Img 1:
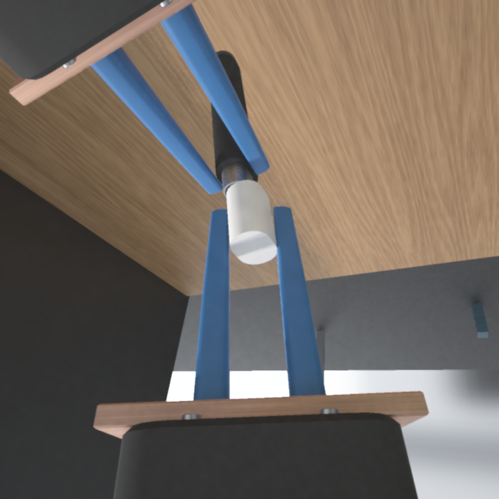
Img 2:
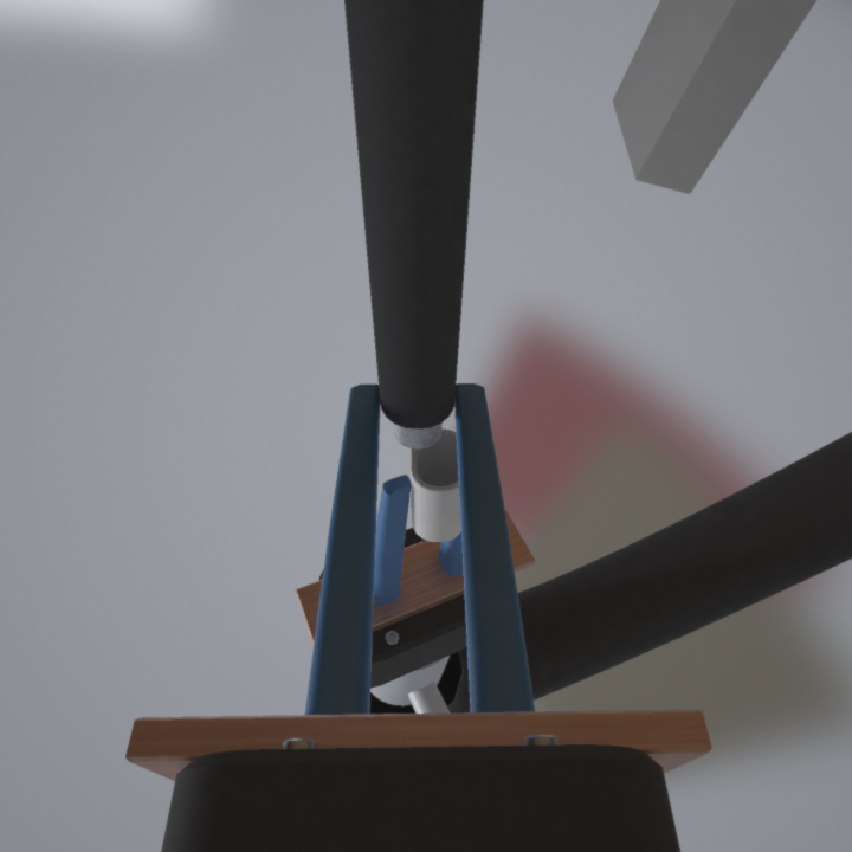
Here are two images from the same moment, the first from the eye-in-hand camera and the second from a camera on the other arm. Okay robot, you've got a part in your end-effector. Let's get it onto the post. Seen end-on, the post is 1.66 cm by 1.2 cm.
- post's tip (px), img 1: (239, 194)
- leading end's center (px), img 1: (248, 197)
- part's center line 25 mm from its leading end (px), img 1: (253, 244)
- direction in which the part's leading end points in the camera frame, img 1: [-0.08, -0.78, 0.62]
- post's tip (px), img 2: (417, 421)
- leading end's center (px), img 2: (440, 458)
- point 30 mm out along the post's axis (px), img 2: (418, 481)
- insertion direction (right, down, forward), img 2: [0.01, -0.58, -0.81]
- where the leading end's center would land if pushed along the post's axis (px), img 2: (440, 438)
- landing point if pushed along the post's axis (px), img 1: (245, 182)
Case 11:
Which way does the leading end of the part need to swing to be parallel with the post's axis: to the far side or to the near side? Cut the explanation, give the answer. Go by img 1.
near side
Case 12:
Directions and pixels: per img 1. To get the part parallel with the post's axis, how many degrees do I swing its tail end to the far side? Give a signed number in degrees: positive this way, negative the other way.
2
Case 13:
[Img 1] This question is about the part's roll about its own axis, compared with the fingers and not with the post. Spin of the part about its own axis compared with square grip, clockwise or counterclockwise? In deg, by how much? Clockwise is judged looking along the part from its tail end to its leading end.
counterclockwise, 24 degrees
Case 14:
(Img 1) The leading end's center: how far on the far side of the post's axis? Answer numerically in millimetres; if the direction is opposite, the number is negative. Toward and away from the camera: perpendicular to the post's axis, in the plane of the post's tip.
-6.9
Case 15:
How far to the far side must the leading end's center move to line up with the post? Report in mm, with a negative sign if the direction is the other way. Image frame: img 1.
6.9
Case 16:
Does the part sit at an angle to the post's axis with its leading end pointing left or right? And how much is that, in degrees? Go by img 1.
right, 1 degree
